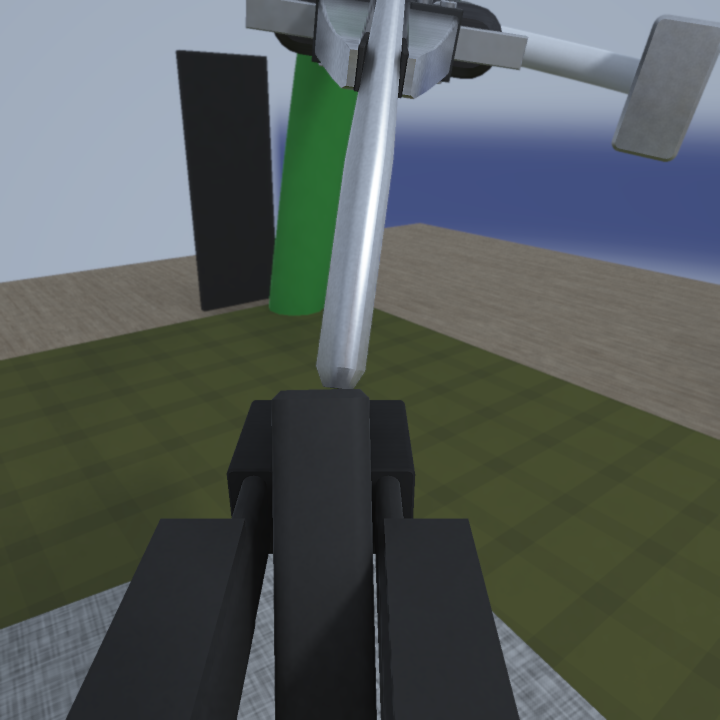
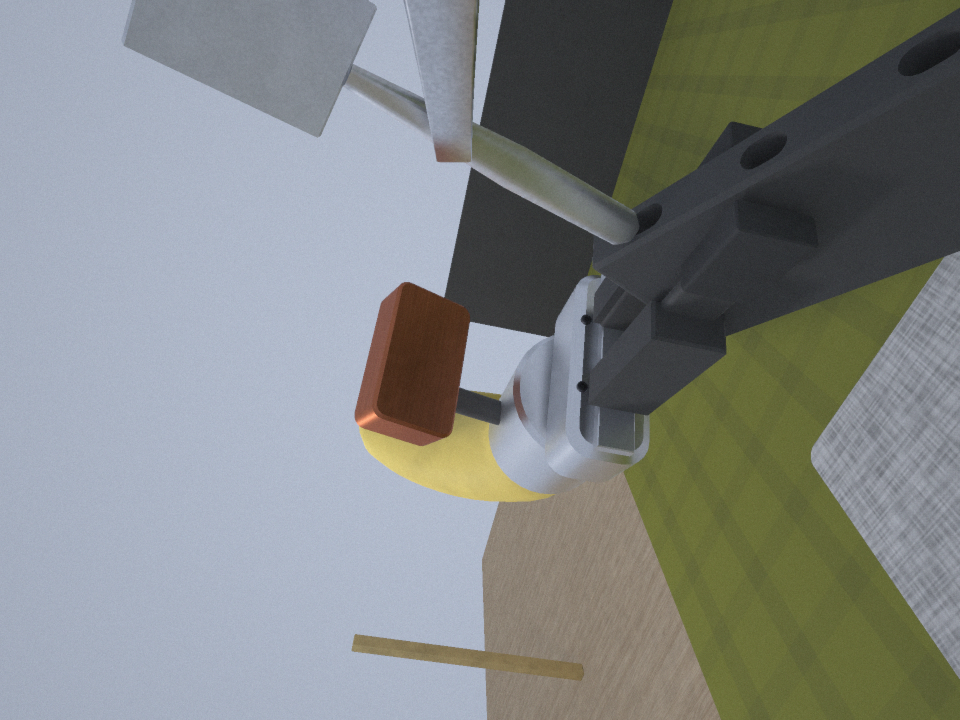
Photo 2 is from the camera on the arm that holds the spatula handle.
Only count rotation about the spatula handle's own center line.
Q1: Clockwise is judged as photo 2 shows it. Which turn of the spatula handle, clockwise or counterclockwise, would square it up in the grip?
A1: Clockwise

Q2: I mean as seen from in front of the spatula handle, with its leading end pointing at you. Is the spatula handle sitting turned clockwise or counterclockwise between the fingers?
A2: Clockwise

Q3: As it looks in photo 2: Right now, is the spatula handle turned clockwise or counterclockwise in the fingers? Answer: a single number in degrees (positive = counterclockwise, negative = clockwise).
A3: 32
